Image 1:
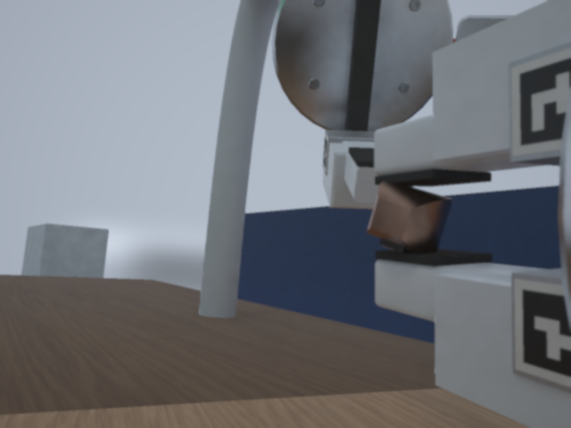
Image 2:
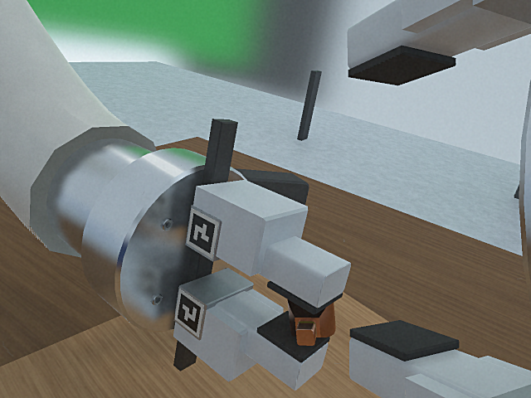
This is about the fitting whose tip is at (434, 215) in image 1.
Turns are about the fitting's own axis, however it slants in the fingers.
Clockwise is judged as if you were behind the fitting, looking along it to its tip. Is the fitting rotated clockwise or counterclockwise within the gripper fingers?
clockwise
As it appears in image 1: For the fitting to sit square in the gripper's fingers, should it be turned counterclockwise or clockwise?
counterclockwise
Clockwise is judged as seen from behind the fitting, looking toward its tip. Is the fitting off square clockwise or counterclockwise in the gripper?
clockwise
